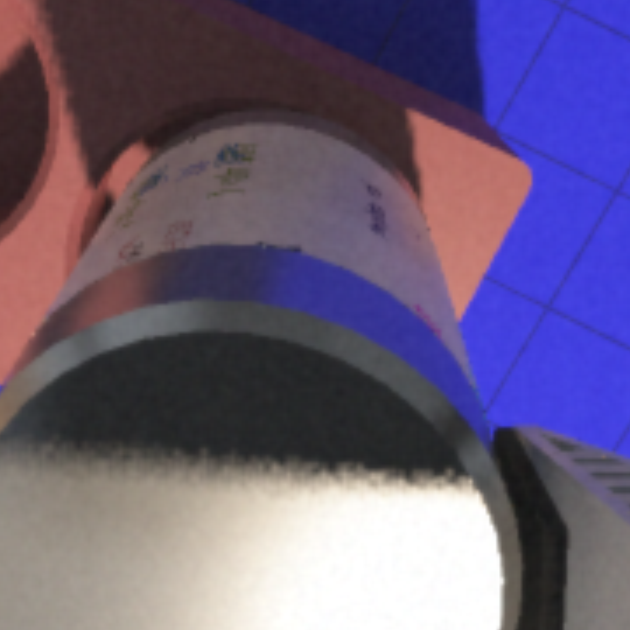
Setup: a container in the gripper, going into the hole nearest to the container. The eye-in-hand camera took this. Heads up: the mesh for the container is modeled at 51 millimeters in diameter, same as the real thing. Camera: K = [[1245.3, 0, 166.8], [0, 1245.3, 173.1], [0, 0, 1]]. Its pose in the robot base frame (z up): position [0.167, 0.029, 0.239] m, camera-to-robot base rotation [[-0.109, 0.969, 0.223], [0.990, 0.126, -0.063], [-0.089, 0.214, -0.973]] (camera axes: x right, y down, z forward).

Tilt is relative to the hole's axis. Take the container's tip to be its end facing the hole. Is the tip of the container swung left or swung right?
It's swung right.
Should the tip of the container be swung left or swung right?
It should be swung left.
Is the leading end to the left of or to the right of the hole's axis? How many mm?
5.0 mm right
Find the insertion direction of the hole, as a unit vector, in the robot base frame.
[0.00, 0.00, -1.00]
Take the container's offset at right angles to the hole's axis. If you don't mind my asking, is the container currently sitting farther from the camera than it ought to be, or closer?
closer
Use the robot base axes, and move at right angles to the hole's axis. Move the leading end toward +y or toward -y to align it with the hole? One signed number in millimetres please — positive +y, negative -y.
-4.8
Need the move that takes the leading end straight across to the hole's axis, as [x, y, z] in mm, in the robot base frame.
[3.1, -4.8, 0.0]
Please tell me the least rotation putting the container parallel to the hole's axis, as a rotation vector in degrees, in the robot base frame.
[-2, -1, 0]
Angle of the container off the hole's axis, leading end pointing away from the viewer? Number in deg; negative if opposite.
-1
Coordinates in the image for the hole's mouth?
[236, 269]
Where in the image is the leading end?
[268, 267]
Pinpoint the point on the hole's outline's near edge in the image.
[248, 110]
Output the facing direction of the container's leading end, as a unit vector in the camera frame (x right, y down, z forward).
[0.12, -0.23, 0.96]
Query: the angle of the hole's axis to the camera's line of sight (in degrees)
17
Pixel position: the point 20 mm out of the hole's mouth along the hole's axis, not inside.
[231, 308]
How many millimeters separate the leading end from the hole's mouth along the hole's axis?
7.0 mm
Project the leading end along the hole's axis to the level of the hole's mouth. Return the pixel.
[268, 254]
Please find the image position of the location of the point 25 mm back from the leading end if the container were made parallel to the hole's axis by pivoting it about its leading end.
[266, 319]
